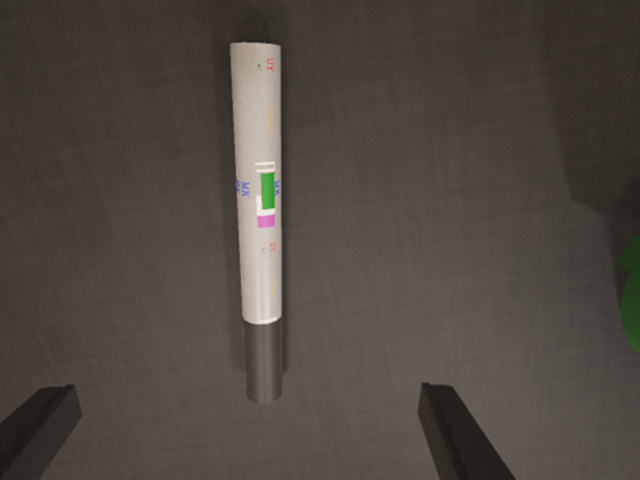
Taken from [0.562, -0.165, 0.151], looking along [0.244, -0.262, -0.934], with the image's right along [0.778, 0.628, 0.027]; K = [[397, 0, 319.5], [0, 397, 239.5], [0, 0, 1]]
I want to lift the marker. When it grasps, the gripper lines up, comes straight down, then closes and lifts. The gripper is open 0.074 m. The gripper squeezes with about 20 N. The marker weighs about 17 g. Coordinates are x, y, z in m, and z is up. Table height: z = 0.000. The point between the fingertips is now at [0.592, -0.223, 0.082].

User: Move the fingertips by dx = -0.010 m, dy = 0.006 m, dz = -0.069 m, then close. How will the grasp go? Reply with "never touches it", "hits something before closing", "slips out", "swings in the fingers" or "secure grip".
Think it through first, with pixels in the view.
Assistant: Open fingertips: [162, 239] and [363, 240]
Their height above the table: 0.013 m
Way in: clear.
The fingers overlap it by 0.003 m from their tips.
They meet a corner or a slope.
That's too steep for friction to hold.
Answer: slips out
